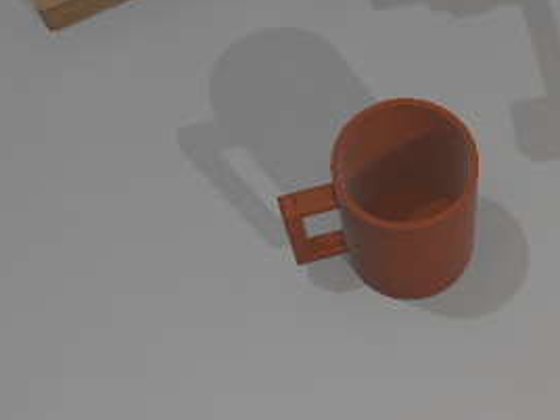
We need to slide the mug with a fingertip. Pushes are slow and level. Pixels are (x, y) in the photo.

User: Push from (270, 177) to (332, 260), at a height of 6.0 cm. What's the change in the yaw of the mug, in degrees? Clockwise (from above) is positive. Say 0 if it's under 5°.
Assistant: -32
